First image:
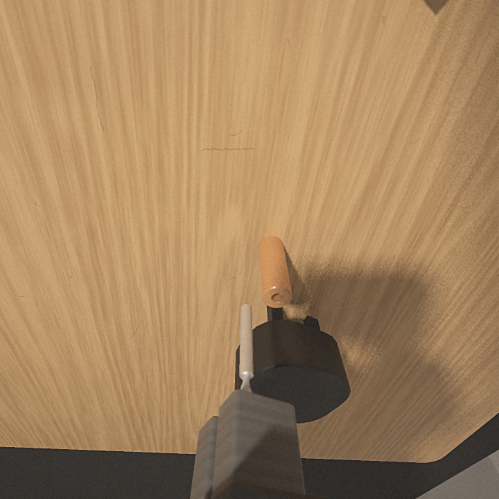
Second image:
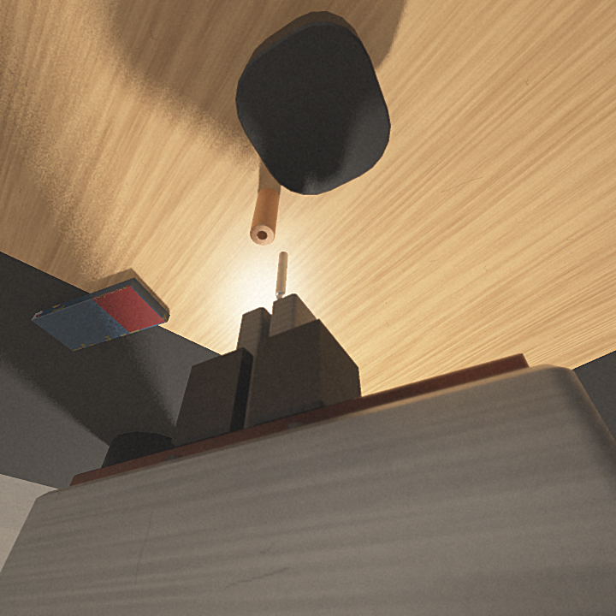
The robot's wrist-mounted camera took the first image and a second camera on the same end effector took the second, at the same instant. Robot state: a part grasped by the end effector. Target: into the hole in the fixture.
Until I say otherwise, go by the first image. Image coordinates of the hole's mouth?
(277, 298)
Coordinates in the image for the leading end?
(246, 307)
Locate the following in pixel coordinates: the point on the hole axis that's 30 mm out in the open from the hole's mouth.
(287, 381)
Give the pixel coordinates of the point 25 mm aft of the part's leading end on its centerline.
(246, 378)
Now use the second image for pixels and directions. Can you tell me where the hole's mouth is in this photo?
(262, 235)
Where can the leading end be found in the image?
(283, 254)
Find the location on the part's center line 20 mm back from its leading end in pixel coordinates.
(280, 286)
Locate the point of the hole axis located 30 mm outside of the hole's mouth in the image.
(254, 283)
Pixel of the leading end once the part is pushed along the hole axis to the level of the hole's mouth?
(284, 248)
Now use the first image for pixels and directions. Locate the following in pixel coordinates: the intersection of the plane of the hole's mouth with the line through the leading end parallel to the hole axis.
(246, 297)
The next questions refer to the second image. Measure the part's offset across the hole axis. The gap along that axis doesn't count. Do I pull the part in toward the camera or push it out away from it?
Pull it in toward the camera, 4.6 mm.
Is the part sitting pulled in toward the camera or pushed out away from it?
Pushed out away from the camera, 4.6 mm.
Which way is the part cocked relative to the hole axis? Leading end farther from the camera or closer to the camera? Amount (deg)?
0 degrees
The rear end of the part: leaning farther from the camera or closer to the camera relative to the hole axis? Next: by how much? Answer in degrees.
0 degrees
